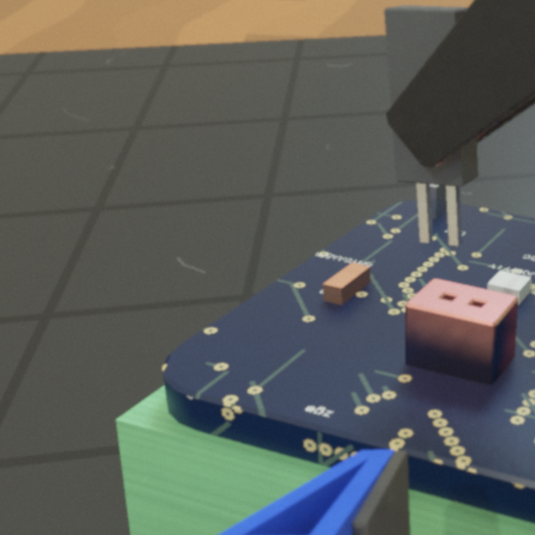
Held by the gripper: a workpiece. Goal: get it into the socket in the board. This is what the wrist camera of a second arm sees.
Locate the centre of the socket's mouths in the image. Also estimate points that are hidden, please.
(462, 299)
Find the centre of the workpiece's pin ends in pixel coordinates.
(441, 242)
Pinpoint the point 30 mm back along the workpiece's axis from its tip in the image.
(430, 52)
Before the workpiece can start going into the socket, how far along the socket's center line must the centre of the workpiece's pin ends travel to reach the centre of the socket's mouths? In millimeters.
9.1 mm
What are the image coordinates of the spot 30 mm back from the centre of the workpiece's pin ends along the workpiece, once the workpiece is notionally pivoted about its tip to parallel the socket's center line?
(444, 56)
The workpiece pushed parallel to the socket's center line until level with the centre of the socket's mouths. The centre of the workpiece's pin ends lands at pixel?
(440, 292)
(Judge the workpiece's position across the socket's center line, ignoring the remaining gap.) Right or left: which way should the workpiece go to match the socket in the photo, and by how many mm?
Right, 3.7 mm
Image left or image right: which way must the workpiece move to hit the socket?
Image right
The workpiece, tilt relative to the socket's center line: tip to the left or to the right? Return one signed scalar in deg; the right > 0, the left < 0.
4
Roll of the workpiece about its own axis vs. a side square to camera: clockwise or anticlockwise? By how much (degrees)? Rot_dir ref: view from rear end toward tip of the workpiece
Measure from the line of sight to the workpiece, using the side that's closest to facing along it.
clockwise, 27 degrees
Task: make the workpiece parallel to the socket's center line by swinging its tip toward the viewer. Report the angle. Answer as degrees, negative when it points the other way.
-6
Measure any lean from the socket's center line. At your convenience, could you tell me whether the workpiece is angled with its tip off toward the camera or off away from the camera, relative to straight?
Toward
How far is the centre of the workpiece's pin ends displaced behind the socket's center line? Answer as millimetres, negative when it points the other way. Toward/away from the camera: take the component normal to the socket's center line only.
2.4
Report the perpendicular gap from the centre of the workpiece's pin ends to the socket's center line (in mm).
4.4 mm
